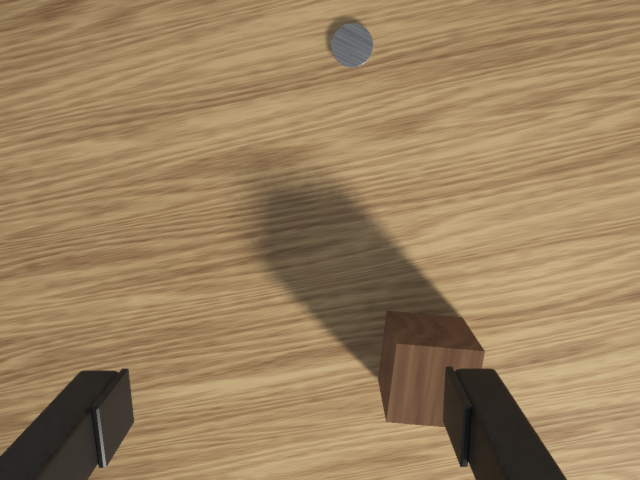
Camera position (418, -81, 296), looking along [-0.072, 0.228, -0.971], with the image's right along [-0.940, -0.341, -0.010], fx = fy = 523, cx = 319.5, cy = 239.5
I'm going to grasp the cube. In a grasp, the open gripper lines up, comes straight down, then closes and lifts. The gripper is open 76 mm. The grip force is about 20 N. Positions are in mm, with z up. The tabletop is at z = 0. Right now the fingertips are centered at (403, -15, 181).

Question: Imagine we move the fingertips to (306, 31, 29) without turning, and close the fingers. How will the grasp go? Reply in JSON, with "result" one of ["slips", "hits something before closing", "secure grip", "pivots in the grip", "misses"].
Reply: {"result": "secure grip"}

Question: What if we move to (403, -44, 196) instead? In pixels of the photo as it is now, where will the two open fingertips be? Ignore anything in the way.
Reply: (144, 309) and (517, 307)

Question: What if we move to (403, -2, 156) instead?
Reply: (151, 386) and (408, 384)

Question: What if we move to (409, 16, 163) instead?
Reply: (109, 442) and (370, 441)

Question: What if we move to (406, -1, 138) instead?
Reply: (161, 357) and (391, 356)
